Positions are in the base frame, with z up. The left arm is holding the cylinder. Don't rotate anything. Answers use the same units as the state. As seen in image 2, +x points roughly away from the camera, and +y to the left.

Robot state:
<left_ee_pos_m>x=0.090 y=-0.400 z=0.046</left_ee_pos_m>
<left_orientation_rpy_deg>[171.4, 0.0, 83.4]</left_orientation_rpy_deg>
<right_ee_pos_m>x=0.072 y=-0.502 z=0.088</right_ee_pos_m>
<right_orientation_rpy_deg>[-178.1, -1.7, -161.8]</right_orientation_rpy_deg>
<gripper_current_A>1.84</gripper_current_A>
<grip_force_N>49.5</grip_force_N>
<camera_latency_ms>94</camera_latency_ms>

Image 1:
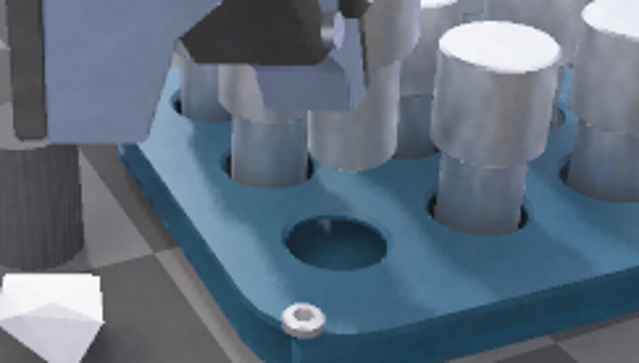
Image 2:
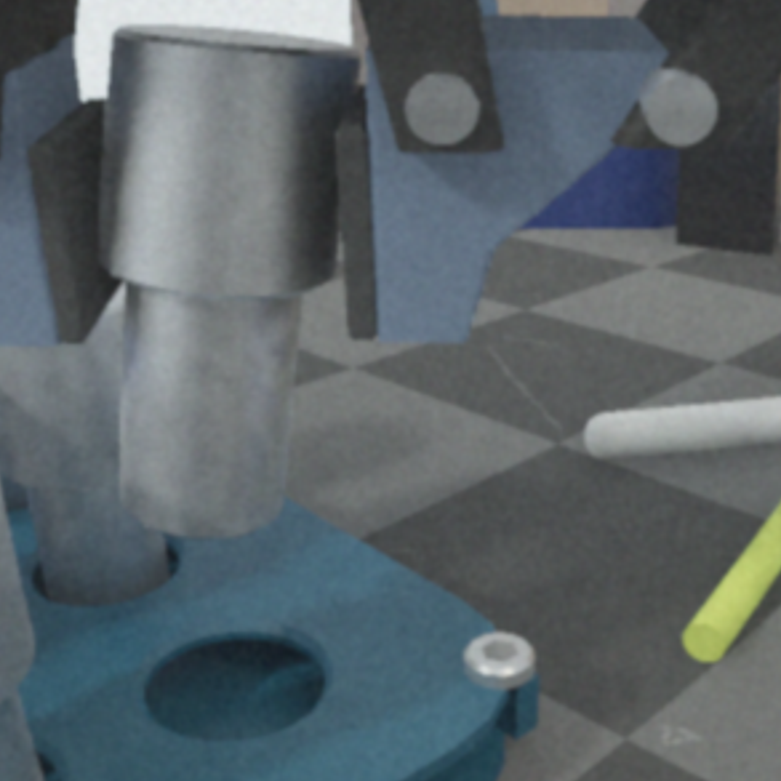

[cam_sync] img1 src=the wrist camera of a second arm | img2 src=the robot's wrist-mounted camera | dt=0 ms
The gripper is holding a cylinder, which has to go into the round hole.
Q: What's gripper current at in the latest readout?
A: 1.84 A

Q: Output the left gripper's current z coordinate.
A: 0.046 m

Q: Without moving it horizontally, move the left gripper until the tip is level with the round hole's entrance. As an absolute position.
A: x=0.090 y=-0.400 z=0.028
